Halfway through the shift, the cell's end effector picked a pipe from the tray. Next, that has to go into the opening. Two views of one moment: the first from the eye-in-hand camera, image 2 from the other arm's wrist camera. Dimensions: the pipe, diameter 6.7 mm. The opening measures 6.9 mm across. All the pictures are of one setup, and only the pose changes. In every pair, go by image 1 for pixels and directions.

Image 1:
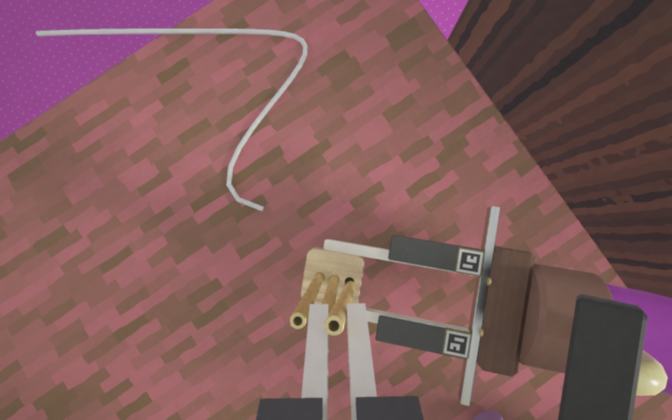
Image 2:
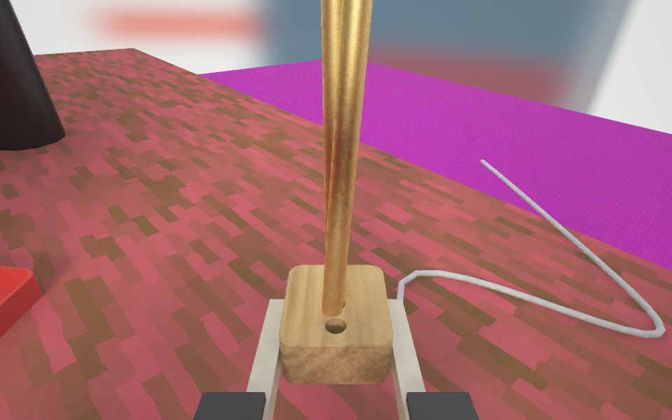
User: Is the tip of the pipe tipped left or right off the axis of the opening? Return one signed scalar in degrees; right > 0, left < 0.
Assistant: 3

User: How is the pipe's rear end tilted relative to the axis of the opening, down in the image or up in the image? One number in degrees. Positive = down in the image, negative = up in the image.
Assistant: -4

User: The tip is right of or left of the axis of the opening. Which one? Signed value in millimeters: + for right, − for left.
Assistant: 0.9
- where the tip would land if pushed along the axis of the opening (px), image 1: (350, 284)
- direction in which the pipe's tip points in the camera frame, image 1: [0.08, 0.09, 0.99]
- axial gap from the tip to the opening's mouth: 8.3 mm

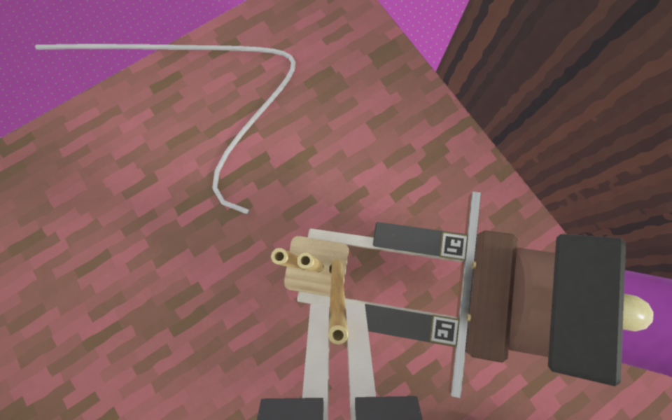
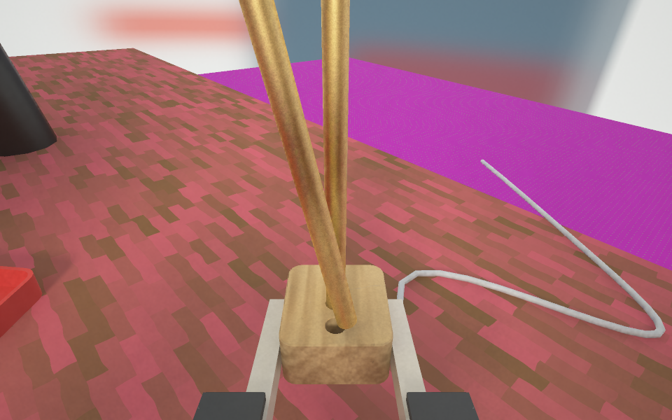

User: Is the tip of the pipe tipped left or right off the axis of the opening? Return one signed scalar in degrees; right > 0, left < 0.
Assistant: 0

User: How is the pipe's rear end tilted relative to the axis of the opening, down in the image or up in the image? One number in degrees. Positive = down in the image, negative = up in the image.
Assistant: 12

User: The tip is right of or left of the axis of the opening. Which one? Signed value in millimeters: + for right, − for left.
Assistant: 2.0
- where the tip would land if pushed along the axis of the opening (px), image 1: (336, 264)
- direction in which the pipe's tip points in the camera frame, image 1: [0.00, -0.04, 1.00]
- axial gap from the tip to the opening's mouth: 3.6 mm

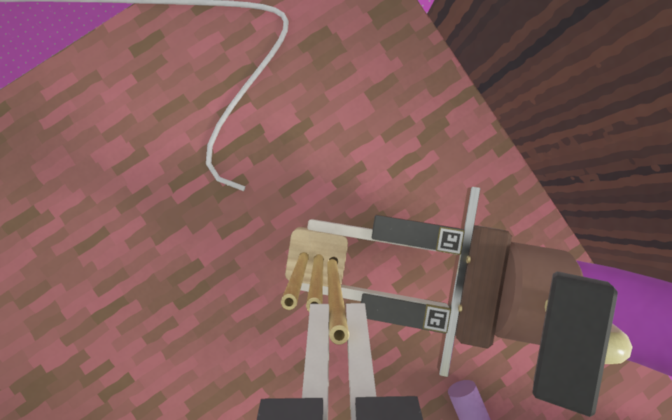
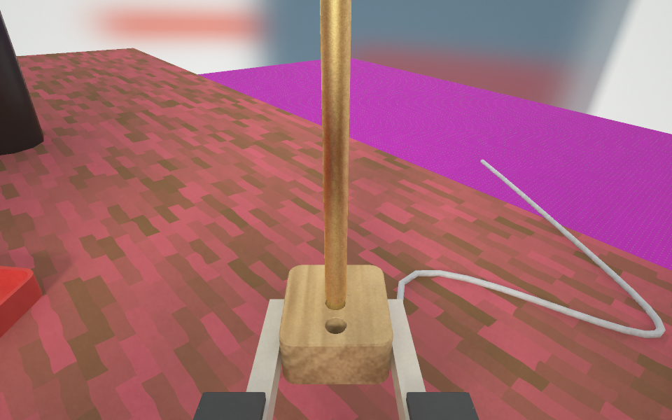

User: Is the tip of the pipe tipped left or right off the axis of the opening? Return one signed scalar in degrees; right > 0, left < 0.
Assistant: 0

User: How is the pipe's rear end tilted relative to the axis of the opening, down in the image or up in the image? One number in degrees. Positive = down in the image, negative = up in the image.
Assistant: 0

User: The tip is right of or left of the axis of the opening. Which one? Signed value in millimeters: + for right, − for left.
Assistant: -1.2
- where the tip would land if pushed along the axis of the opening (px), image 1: (331, 261)
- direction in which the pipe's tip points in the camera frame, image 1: [-0.03, -0.04, 1.00]
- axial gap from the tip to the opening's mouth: 11.6 mm

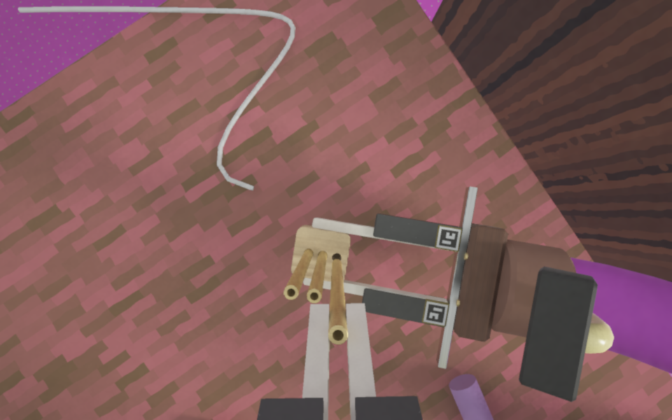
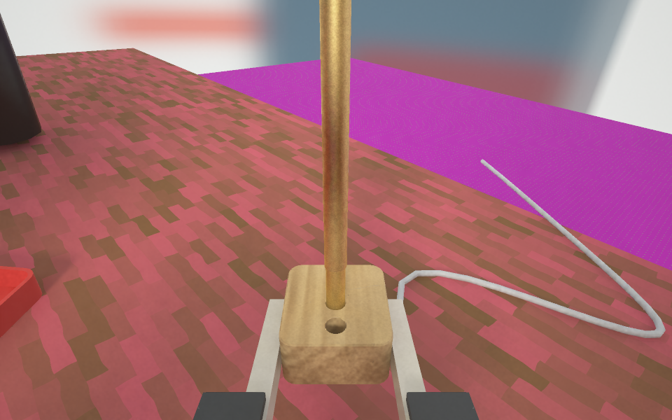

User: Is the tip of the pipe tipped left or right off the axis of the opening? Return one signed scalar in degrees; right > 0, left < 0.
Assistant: 0

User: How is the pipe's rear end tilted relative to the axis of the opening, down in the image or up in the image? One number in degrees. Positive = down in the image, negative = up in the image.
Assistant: 0

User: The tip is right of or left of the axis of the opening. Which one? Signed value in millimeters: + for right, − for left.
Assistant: 0.0
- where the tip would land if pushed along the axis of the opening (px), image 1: (336, 257)
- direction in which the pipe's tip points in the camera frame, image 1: [0.00, -0.04, 1.00]
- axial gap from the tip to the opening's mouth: 25.3 mm

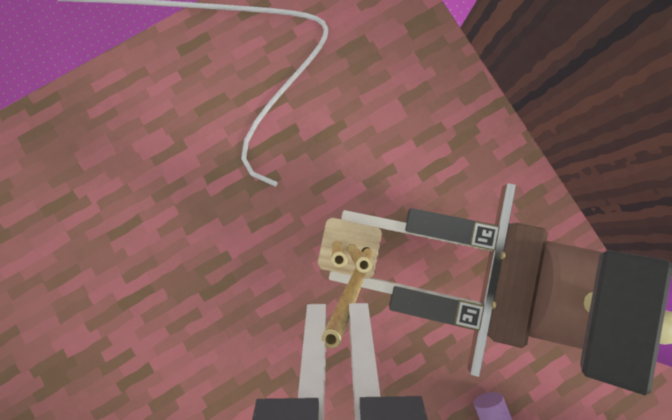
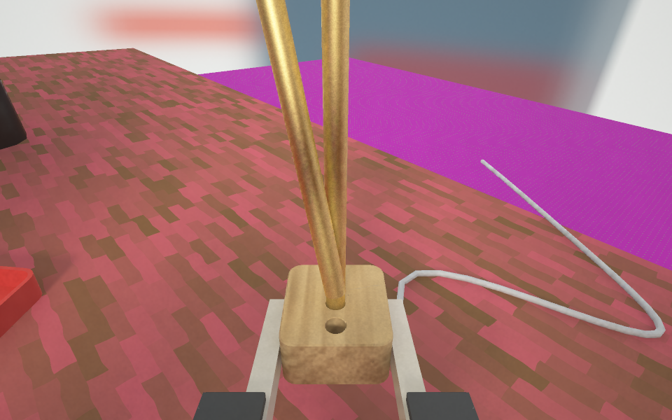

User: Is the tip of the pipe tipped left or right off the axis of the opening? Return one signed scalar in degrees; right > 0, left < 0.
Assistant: 10

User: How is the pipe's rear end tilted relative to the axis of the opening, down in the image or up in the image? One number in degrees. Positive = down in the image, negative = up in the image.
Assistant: 9

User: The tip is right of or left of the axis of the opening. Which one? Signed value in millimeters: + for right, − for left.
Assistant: 0.0
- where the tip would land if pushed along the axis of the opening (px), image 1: (366, 251)
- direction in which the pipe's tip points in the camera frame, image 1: [0.18, -0.11, 0.98]
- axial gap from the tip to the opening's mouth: 14.5 mm

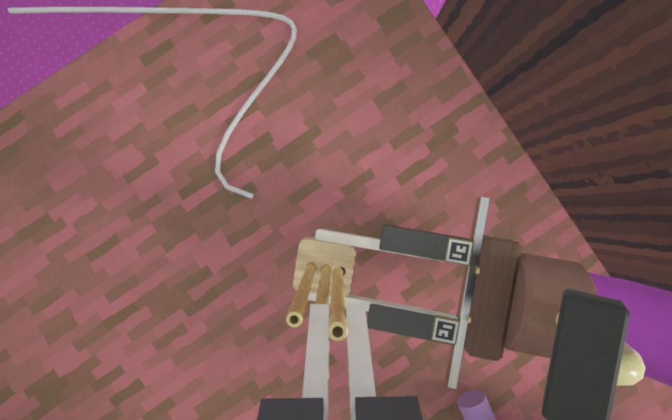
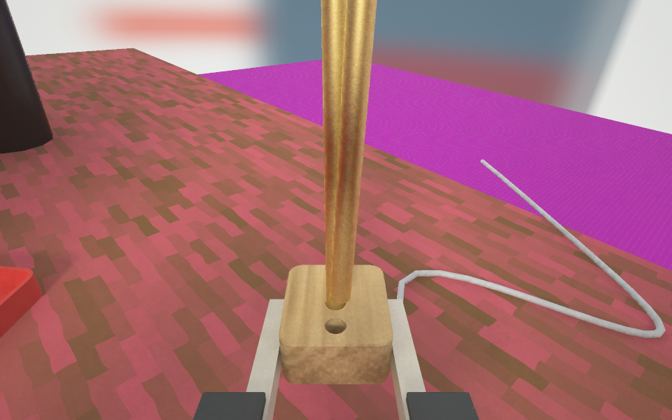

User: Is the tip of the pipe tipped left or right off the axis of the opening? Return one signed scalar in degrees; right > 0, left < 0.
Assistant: 0

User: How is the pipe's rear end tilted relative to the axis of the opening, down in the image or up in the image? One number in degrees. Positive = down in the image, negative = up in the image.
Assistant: -3

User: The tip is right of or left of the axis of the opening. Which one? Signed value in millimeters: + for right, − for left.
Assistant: -2.2
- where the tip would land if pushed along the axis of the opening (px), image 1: (337, 269)
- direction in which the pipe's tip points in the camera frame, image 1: [0.01, 0.01, 1.00]
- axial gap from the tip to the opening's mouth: 10.6 mm
